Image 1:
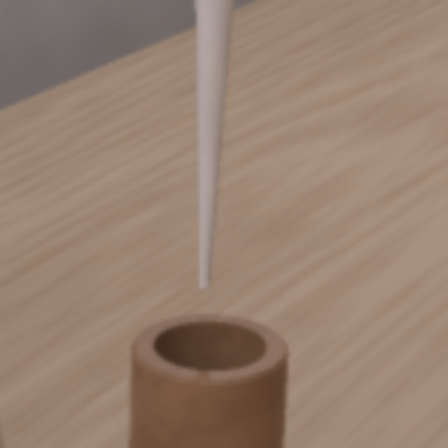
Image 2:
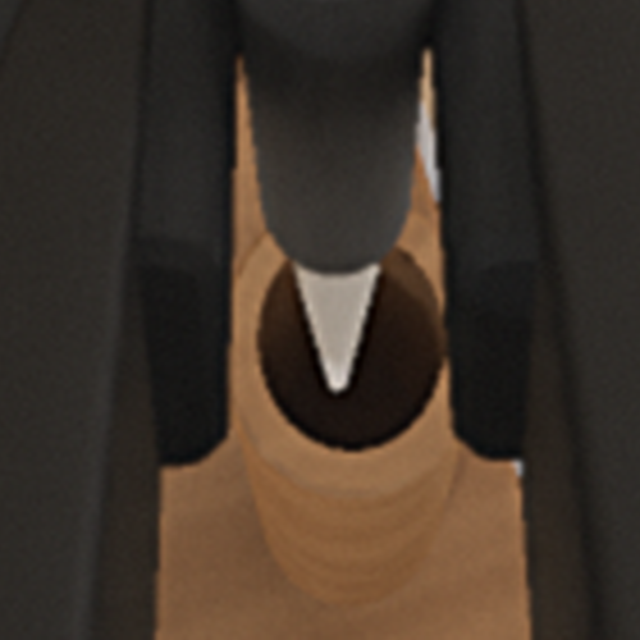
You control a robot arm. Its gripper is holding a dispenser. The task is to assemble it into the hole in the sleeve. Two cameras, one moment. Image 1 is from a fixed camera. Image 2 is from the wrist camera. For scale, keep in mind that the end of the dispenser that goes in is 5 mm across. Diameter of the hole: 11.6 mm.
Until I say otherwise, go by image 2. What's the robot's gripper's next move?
Move the dispenser 2.9 mm up in the image. Then guide it straight in.

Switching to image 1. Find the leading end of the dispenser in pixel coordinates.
(204, 286)

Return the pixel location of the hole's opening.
(210, 345)

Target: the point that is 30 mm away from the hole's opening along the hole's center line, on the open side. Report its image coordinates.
(221, 64)

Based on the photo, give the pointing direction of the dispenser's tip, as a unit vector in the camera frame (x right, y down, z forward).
[-0.07, 0.93, 0.35]

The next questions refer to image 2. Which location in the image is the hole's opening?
(351, 337)

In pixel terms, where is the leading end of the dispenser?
(337, 379)

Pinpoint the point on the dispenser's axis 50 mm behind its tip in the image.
(335, 168)

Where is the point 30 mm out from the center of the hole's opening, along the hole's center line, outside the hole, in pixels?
(352, 226)

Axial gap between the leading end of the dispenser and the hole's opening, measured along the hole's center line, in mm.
5.2 mm

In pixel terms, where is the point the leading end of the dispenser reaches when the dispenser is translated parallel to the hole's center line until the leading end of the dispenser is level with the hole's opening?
(337, 394)

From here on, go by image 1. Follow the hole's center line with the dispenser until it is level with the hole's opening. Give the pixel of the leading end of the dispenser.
(203, 333)

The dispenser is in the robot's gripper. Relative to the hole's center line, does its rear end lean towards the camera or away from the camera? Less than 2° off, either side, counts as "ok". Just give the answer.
ok
